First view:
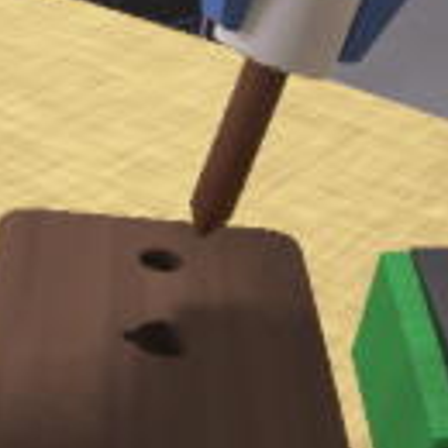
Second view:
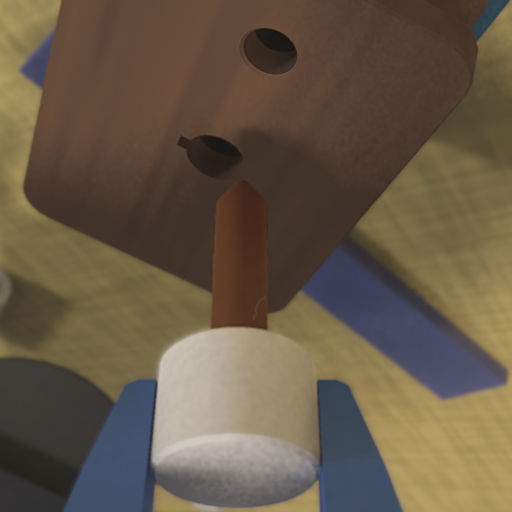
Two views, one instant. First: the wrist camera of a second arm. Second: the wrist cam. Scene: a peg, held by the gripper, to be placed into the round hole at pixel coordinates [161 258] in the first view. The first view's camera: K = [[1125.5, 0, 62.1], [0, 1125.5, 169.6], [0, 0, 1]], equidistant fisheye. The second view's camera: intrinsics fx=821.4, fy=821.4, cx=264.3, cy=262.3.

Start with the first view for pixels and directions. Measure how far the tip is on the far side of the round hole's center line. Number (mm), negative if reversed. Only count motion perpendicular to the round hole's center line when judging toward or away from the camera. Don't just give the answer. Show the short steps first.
The first view: tip at x=200, y=233, round hole at x=161, y=258
The second view: tip at x=242, y=185, round hole at x=269, y=53
Let g be the gap along the axis, d the offset away from the first view's camera, and s the offset to the right in the first view
s ≈ 5.2 mm
In the first view it looks 4.2 mm out along the axis: 0.87 g + 0.5 d - 0.01 s = 4.2
In the second view it looks 16.2 mm out along the axis: 0.66 g - 0.74 d + 0.12 s = 16.2
Solving: g = 11.2 mm, d = -11.0 mm
Final answer: -11.0
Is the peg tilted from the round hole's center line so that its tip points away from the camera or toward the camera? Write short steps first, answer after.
If it were straight, the peg would be seen about 62° from end-on
It's seen about 71° from end-on
Its back end leans 71 - 62 = 9° away from the camera, so its tip points toward the camera
Final answer: Toward
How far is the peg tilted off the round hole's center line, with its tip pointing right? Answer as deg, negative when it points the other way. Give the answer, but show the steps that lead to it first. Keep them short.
Tip at x=200, y=233
30 mm back along its center line: x=279, y=36
If it were straight, that would be at x=228, y=31
The difference has a component of 52.2 px right
At about 7.56 px/mm, that's 52.2 / 7.56 = 6.9 mm
Its back end leans asin(6.9 / 30) = 13° that way, so its tip points left
Final answer: -13
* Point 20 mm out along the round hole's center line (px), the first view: x=176, y=140
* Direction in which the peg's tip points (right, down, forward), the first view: [-0.32, 0.89, 0.32]
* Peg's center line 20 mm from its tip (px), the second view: x=239, y=314
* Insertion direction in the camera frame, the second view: [0.27, -0.77, 0.58]
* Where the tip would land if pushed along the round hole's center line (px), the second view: x=266, y=126
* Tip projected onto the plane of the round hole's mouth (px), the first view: x=191, y=300
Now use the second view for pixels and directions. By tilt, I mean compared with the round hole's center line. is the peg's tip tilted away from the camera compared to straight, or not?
yes
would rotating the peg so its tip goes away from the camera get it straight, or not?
no
